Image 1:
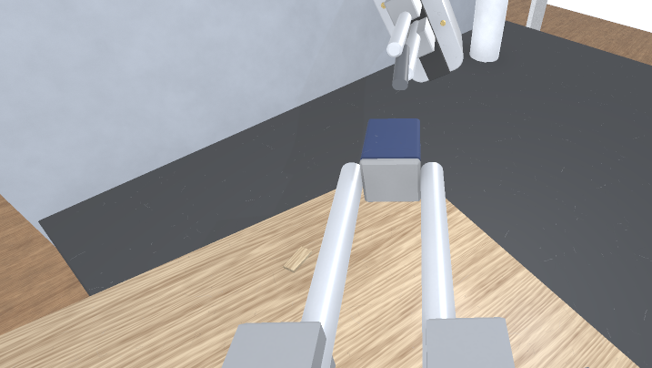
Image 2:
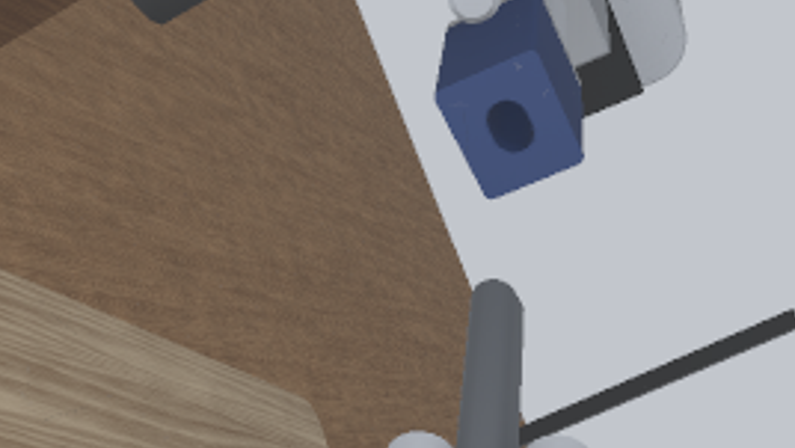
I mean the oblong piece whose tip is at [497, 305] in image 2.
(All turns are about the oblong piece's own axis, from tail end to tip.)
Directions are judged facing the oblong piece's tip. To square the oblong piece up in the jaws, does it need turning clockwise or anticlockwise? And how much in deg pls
24° anticlockwise

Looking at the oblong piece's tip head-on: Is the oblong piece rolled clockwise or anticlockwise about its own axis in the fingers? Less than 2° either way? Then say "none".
Clockwise

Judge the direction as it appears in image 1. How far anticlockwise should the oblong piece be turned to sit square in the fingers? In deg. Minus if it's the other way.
24
